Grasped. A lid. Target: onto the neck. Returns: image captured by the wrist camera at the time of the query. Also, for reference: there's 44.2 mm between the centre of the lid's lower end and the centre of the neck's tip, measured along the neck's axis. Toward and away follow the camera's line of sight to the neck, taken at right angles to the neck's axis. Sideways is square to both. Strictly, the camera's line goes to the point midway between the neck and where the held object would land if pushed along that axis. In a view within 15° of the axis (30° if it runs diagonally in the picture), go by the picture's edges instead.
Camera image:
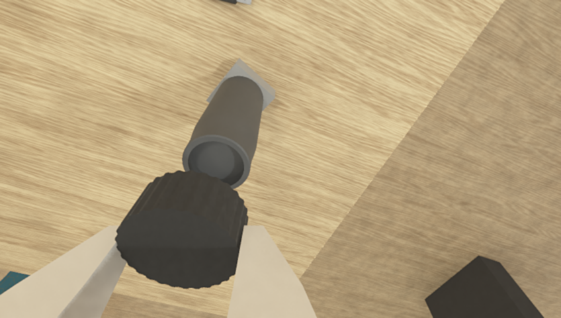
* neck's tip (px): (216, 165)
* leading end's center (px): (195, 213)
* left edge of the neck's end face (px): (183, 154)
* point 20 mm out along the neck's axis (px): (208, 187)
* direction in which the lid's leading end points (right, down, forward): [0.03, -0.55, 0.84]
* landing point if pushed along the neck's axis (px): (216, 159)
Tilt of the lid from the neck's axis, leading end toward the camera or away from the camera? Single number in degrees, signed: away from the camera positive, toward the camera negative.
-2
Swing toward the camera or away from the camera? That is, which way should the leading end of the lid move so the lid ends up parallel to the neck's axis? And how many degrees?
away, 2°
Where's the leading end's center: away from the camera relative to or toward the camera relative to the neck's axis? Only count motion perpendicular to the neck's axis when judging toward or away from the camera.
toward
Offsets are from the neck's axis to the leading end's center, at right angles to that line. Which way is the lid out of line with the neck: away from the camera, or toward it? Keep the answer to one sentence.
It is out of line toward the camera.
